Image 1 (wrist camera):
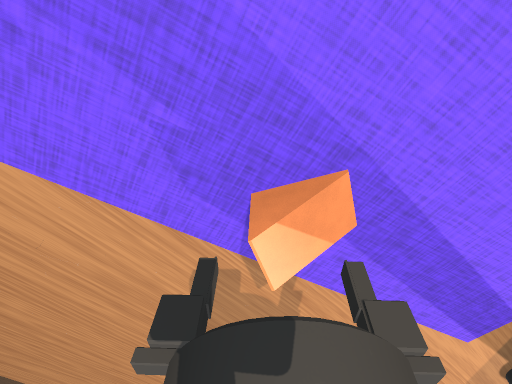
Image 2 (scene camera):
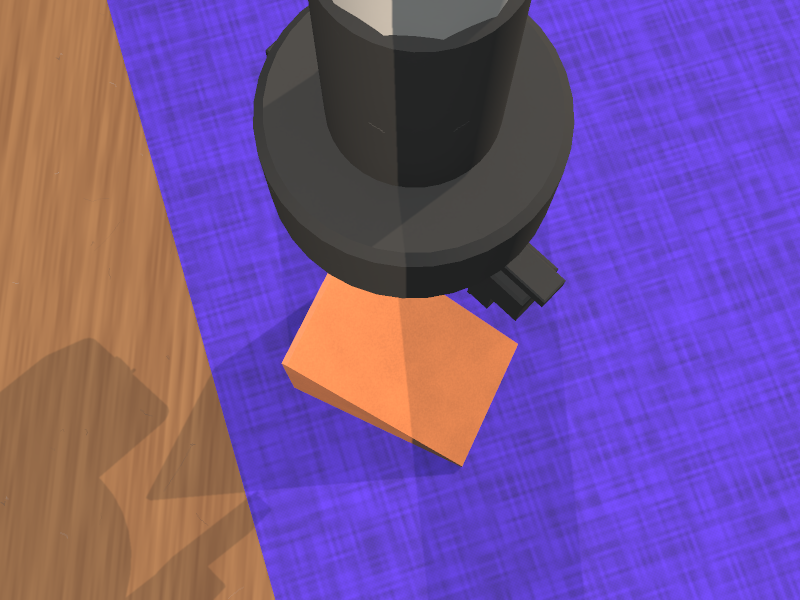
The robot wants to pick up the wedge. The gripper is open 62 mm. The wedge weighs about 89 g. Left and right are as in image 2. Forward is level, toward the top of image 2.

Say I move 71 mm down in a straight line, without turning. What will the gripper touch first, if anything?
The wedge
